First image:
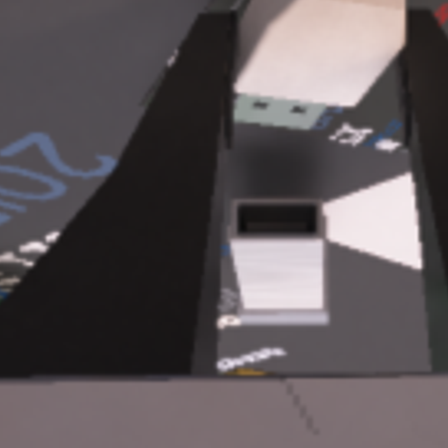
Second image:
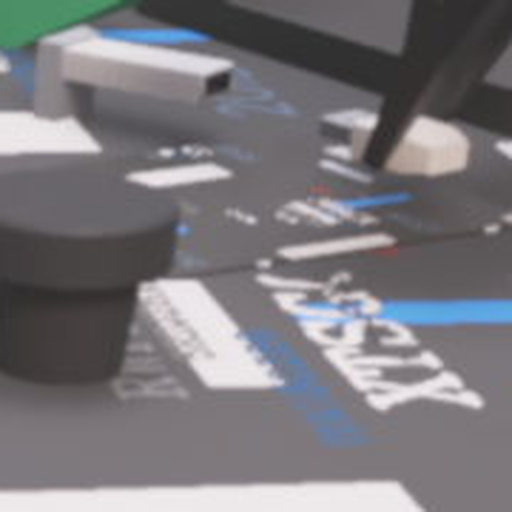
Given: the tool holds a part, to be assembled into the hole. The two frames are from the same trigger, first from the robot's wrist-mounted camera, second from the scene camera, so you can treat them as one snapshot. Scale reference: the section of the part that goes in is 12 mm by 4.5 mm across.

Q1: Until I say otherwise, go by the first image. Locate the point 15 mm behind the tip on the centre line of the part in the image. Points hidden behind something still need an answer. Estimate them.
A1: [300, 59]

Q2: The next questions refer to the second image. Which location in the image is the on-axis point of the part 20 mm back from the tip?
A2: [400, 142]

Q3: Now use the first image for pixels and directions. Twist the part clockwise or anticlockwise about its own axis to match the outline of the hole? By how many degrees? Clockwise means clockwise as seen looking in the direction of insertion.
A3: clockwise, 1°

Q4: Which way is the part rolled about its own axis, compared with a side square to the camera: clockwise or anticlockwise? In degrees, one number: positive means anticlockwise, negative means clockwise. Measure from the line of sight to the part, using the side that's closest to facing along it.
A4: 30

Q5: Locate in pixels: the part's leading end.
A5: [267, 110]

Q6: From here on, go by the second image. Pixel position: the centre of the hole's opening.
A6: [217, 83]

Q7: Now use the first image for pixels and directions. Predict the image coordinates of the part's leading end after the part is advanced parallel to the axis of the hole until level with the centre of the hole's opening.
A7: [275, 196]

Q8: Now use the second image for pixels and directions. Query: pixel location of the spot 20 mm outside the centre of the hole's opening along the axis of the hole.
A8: [292, 97]

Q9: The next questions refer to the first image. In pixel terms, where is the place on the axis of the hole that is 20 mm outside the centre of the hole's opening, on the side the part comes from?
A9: [272, 171]

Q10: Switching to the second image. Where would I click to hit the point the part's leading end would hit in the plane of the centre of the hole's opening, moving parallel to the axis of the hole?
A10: [216, 100]

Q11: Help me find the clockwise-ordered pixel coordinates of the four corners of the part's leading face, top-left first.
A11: [320, 116], [357, 109], [355, 128], [317, 135]

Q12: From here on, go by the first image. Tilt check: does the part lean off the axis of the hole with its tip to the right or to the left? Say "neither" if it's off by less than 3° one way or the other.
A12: left

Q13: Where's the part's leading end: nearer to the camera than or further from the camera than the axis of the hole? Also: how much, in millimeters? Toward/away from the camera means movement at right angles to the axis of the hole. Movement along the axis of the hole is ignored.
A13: further, 3.9 mm

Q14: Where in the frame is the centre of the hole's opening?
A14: [276, 219]

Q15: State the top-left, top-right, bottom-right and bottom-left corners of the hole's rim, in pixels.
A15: [238, 204], [315, 203], [316, 234], [237, 234]

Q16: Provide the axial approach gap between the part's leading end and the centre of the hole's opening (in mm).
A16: 32.4 mm

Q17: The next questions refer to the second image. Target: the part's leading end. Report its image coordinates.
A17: [337, 122]

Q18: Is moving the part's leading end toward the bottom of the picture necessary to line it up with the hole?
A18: no
